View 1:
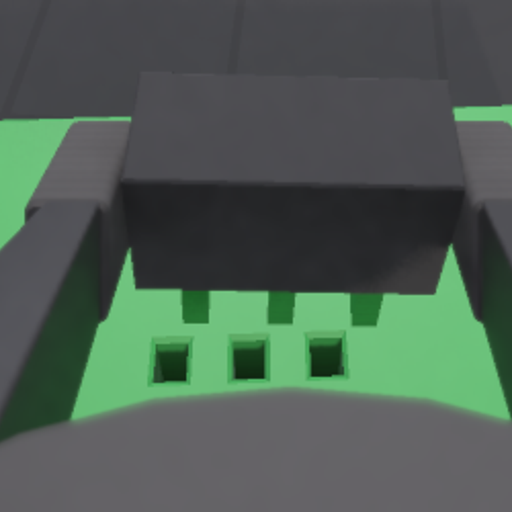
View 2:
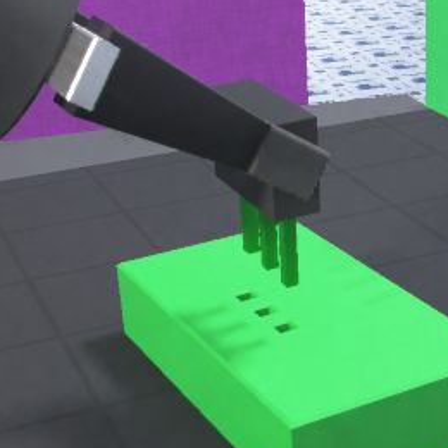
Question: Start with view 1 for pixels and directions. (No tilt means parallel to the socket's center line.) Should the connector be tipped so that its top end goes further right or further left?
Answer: left
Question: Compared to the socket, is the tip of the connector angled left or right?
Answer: Left.
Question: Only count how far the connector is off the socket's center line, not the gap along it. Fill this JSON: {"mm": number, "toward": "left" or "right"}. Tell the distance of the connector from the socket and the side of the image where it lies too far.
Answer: {"mm": 5.0, "toward": "right"}
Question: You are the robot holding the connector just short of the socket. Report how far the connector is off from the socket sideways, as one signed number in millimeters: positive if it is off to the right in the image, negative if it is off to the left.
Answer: +5.0 mm
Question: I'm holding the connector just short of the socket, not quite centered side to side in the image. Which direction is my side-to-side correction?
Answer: Leftward.
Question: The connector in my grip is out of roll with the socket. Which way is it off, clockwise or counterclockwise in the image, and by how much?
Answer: Clockwise, by 1.8°.
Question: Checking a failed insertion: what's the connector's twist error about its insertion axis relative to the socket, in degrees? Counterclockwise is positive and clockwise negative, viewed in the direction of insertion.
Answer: -1.8°
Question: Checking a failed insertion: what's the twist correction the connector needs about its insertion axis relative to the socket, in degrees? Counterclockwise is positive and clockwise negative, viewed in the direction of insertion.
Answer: 1.8°
